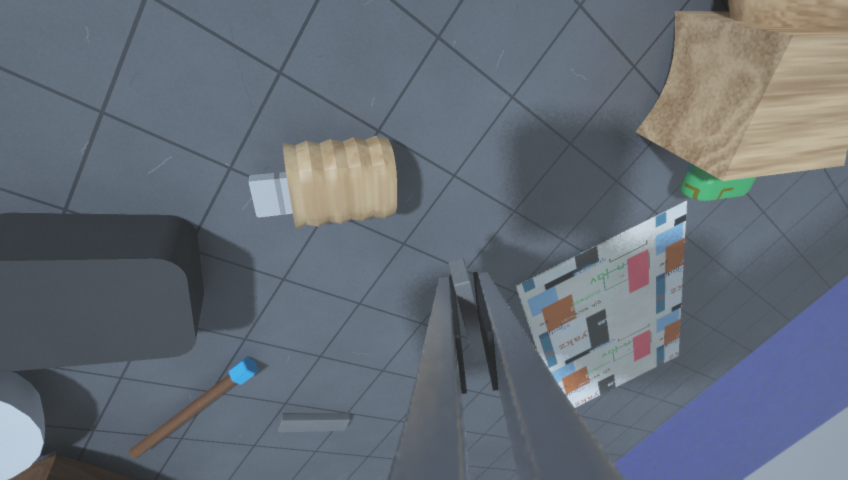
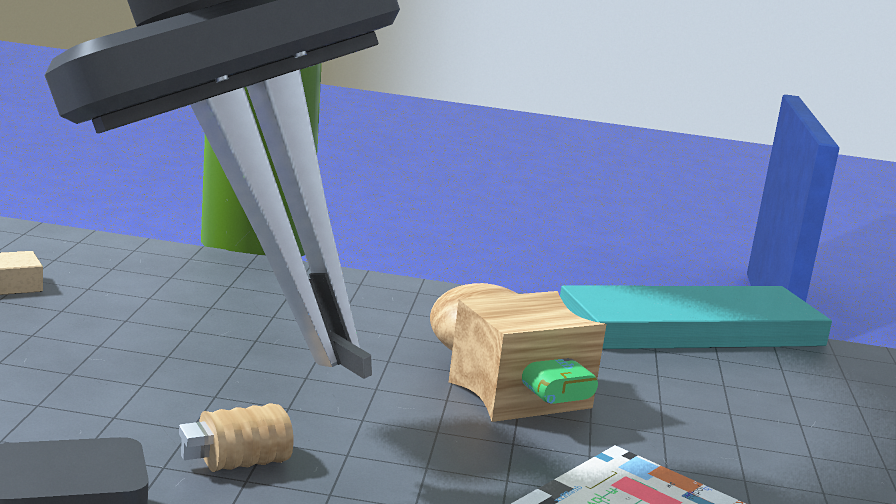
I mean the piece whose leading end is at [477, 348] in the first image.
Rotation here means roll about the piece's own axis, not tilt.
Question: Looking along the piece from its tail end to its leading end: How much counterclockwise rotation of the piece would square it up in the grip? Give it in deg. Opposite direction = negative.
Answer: -5
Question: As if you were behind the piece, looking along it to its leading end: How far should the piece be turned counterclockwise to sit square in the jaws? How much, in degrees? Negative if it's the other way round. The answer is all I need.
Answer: -5
